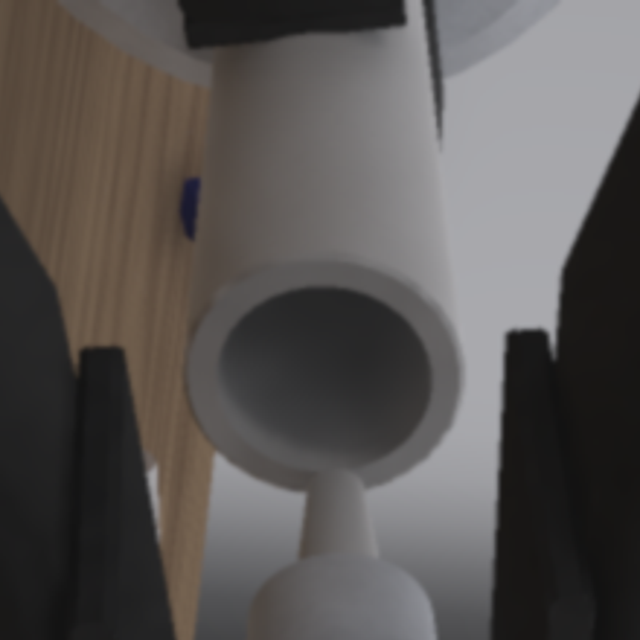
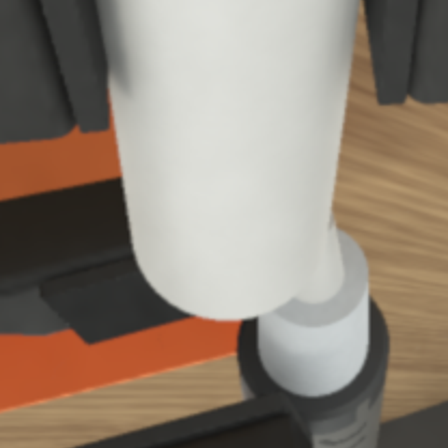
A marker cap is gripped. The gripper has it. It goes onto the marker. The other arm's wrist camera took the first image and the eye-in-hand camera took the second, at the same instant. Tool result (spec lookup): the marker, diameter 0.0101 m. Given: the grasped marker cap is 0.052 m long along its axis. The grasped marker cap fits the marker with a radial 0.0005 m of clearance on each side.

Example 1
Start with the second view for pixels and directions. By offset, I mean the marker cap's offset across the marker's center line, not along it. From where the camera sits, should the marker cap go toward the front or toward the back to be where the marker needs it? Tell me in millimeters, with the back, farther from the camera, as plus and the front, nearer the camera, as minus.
+0.6 mm
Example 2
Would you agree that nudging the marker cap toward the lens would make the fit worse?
Yes
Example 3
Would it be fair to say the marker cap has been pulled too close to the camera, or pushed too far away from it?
pulled
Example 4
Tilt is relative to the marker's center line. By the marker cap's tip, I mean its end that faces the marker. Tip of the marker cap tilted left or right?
Left
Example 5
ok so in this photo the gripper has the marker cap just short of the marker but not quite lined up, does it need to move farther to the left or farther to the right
farther to the right
